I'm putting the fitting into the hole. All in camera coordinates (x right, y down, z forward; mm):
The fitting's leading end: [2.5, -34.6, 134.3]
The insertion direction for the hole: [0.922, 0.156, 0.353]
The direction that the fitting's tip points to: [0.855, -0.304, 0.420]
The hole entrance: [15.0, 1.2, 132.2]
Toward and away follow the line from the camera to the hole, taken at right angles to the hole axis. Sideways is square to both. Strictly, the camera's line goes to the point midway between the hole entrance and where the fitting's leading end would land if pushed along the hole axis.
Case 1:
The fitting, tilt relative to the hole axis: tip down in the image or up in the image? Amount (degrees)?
up, 25°
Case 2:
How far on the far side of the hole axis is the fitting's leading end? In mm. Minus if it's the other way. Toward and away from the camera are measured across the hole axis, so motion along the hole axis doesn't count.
+13
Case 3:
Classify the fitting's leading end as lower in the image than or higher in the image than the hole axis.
higher
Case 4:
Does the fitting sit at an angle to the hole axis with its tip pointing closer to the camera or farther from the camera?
farther
